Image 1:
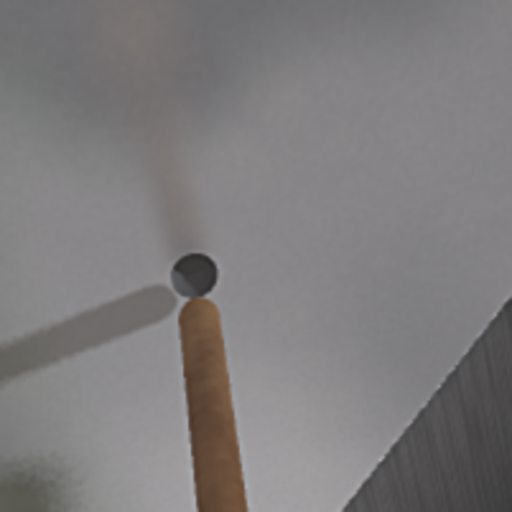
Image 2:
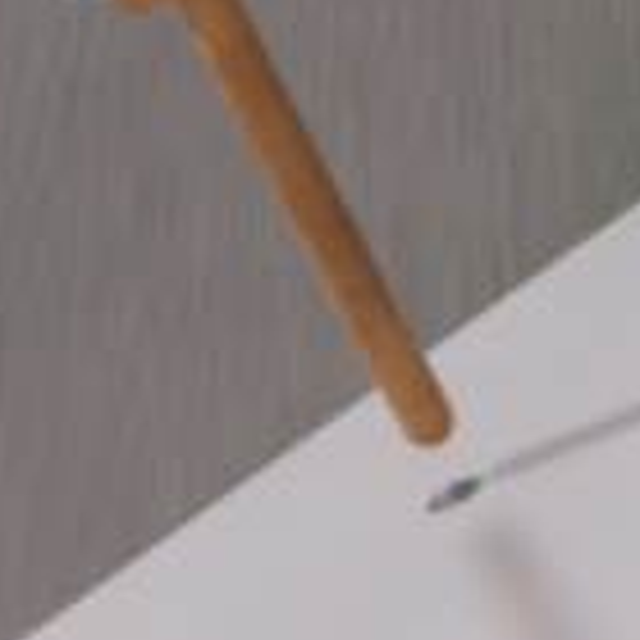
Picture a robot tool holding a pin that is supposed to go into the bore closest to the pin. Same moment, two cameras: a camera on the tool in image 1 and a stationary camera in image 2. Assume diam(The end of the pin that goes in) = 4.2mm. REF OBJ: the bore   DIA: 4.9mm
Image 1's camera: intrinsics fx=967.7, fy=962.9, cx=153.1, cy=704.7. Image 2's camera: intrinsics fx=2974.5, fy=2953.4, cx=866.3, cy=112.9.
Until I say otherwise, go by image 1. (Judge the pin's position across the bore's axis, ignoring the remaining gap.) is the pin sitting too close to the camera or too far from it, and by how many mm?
too far from the camera, 1.2 mm

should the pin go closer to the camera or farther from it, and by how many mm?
closer to the camera, 1.2 mm
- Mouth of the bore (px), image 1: (194, 276)
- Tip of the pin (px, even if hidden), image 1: (198, 308)
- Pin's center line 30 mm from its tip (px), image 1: (222, 508)
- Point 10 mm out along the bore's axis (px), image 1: (204, 331)
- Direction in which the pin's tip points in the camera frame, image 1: [-0.04, -0.81, 0.59]
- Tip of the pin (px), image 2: (439, 443)
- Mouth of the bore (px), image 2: (455, 494)
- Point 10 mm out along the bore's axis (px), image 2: (394, 385)
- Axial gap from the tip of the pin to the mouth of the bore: 3.9 mm
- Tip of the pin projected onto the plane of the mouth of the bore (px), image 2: (462, 485)
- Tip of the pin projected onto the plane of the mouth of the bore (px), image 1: (194, 287)
